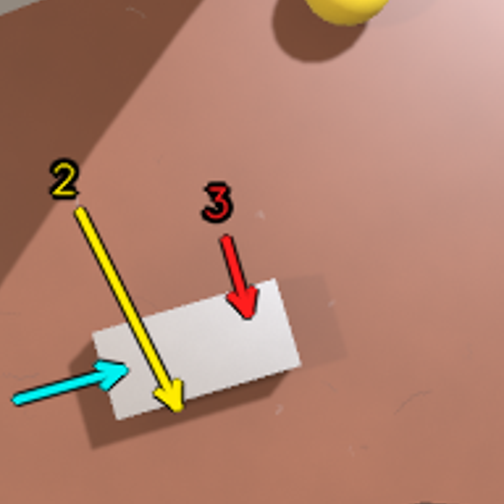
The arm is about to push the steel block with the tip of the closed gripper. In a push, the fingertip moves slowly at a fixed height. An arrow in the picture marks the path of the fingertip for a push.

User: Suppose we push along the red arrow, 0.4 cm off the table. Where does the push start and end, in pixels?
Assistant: From (226, 239) to (248, 313)

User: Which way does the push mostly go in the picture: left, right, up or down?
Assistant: down

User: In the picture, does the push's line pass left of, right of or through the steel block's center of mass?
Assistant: Right of it

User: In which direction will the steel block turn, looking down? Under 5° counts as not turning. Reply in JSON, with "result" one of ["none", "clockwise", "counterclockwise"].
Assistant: {"result": "clockwise"}
